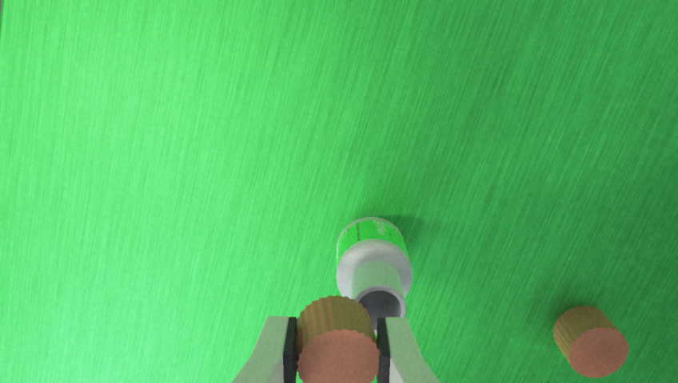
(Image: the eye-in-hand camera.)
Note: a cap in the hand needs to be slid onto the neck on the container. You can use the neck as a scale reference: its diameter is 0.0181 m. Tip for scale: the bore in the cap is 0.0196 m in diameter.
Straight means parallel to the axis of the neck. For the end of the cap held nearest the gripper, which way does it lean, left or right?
right

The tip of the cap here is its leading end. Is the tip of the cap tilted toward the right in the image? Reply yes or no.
no

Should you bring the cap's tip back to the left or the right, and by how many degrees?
The right, 6°

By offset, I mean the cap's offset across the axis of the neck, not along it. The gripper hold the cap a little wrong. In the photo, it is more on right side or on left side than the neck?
Left side

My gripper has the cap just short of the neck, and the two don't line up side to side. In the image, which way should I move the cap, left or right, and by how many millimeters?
Right, 14.9 mm

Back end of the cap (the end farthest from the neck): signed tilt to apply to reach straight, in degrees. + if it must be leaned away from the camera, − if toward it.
-5°

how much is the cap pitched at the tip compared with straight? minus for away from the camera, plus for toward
+5°

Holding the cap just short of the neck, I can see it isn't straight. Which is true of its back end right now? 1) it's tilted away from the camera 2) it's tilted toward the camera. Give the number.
1
